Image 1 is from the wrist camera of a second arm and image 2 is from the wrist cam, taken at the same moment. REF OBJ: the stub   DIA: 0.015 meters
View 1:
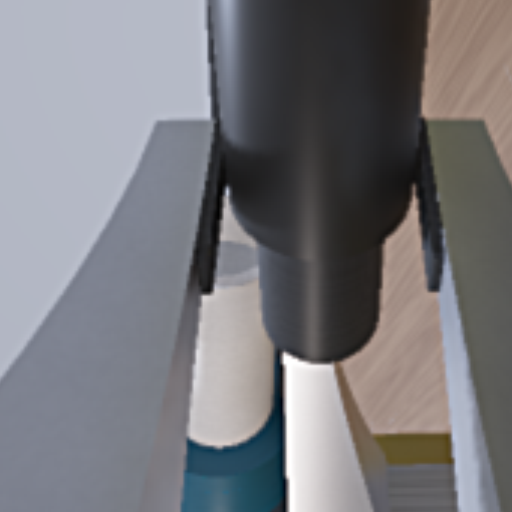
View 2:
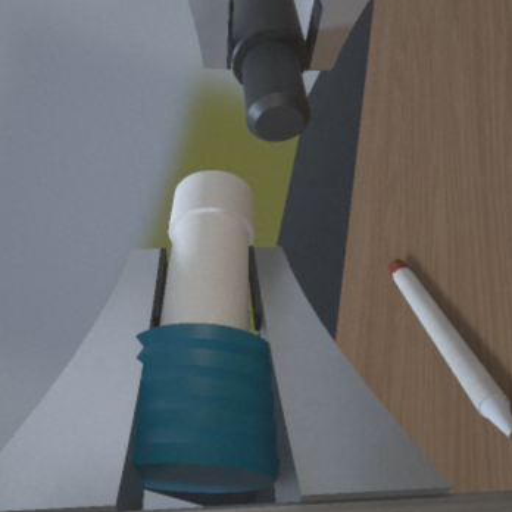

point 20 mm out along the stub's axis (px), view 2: [289, 192]
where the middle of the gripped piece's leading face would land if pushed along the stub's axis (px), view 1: [220, 203]
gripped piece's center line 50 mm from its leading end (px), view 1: [223, 432]
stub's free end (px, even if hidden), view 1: [320, 318]
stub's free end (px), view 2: [279, 124]
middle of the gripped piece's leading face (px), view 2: [214, 198]
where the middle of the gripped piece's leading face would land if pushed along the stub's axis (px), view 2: [214, 178]
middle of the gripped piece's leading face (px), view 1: [223, 233]

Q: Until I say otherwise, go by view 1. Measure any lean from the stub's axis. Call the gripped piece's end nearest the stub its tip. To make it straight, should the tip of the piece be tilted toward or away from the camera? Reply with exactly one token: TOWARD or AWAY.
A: TOWARD

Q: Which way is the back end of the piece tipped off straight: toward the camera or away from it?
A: The back end is tipped toward the camera.
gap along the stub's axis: 6.6 mm

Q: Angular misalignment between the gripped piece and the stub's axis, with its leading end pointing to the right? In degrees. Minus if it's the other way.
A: 3.8

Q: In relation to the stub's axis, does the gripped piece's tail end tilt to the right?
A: no
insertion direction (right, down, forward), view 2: [-0.03, -0.78, 0.63]

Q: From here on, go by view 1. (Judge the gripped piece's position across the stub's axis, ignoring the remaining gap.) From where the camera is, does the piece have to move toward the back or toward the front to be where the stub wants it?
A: front
